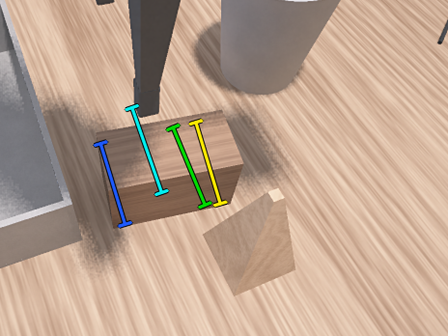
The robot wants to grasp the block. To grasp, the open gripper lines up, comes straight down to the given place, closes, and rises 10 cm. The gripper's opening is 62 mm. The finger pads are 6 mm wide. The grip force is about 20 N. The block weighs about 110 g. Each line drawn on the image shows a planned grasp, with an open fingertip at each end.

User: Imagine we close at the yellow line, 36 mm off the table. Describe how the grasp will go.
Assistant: It's held firmly, and lifts cleanly.
